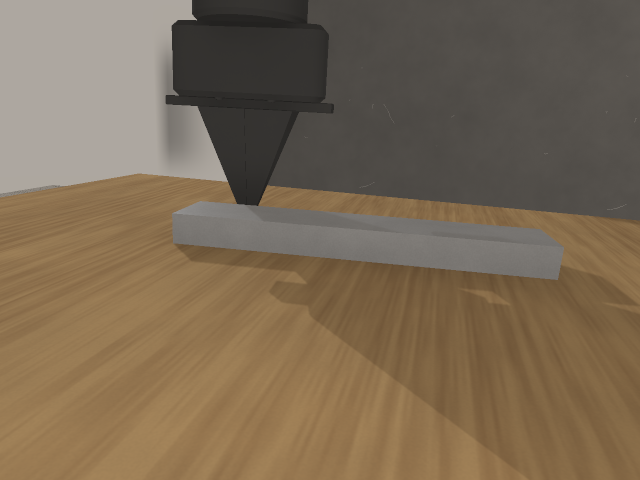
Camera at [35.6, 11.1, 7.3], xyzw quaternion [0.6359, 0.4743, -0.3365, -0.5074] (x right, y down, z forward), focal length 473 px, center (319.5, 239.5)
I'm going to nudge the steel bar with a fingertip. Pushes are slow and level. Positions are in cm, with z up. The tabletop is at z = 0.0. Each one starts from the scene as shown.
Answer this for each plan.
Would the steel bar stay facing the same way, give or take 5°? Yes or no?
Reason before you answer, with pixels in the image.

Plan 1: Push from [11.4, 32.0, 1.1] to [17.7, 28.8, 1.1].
Center of mass: [359, 236]
Path: [500, 222] to [531, 253]
Looking along the push, its line passes 8.7 cm left of the center of mass.
Pushing on the left turns it clockwise.
Answer: No

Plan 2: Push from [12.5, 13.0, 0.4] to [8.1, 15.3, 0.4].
Center of mass: [359, 236]
Path: [198, 250] to [231, 228]
Looking along the push, its line passes 7.7 cm left of the center of mass.
Pushing on the left turns it clockwise.
Answer: No
